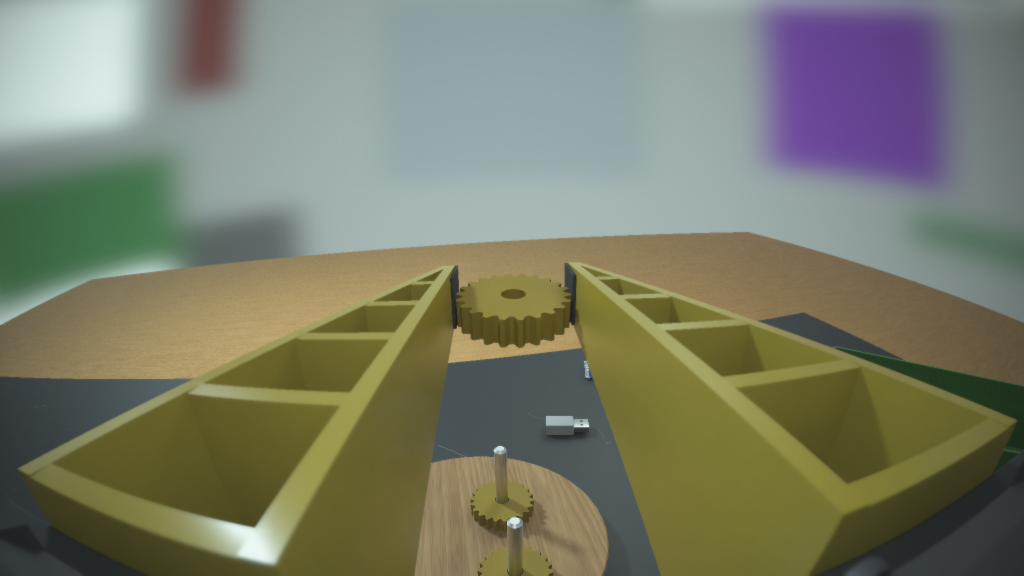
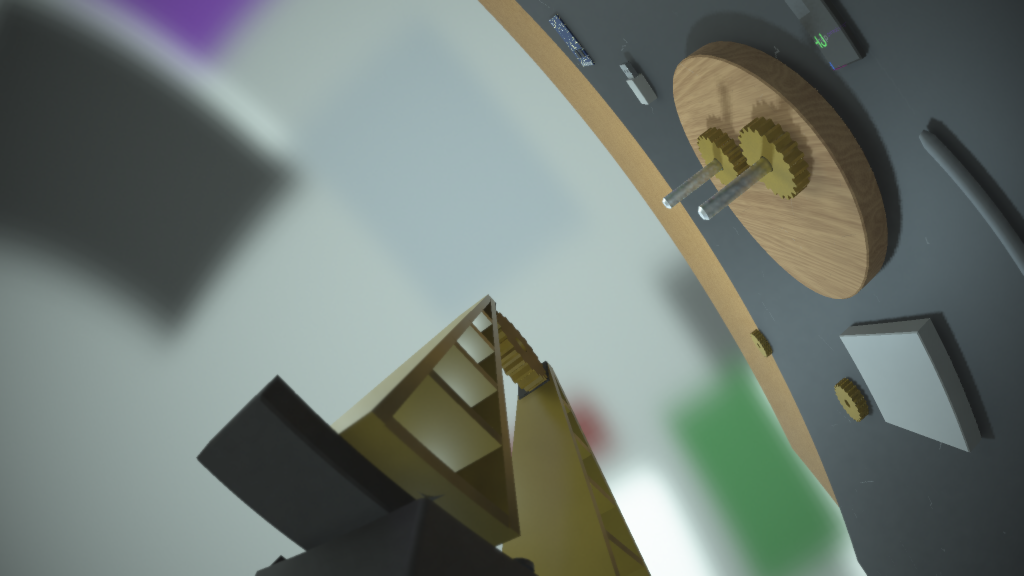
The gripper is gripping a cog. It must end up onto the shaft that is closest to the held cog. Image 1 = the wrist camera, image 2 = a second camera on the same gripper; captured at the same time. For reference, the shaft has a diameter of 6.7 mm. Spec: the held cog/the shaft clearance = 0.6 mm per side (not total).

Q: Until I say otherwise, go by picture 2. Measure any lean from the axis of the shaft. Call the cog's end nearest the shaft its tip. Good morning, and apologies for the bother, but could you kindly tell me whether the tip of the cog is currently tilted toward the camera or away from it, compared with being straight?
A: Away
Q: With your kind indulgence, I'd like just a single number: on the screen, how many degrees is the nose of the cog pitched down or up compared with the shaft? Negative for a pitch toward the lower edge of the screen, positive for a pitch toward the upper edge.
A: +2°
